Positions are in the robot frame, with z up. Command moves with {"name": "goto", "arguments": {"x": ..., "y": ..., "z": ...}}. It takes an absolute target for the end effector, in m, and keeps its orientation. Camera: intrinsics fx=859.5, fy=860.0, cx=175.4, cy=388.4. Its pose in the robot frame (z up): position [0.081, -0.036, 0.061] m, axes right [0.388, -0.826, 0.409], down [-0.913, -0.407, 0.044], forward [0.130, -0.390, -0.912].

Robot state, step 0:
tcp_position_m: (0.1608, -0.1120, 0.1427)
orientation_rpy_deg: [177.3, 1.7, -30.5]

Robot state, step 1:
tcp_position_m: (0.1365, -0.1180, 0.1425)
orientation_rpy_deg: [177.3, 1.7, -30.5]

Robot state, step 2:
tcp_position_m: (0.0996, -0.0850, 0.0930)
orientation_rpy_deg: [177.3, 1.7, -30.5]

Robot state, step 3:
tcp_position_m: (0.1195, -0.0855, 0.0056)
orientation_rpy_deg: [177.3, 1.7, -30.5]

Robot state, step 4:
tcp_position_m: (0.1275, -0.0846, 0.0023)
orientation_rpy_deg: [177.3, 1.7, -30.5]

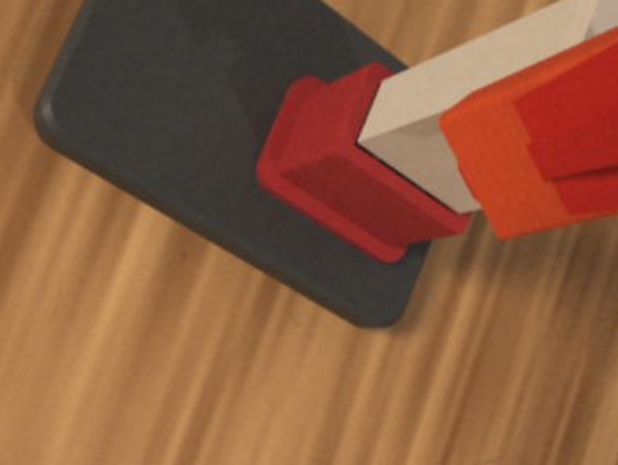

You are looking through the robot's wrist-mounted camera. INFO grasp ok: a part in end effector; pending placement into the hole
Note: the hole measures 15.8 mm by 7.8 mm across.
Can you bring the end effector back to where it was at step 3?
{"name": "goto", "arguments": {"x": 0.1195, "y": -0.0855, "z": 0.0056}}
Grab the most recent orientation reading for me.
[177.3, 1.7, -30.5]
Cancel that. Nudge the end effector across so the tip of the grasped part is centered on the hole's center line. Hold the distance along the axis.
{"name": "goto", "arguments": {"x": 0.1274, "y": -0.0847, "z": 0.0023}}
